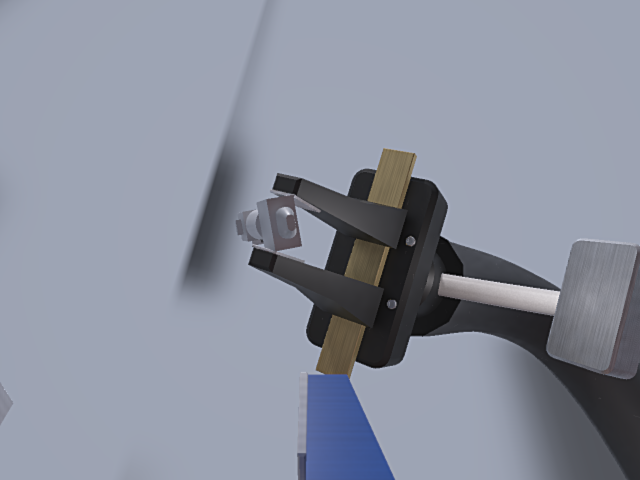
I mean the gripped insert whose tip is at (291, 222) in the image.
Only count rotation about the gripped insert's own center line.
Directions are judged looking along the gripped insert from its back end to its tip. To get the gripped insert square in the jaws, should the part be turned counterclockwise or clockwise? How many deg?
Counterclockwise, 28°
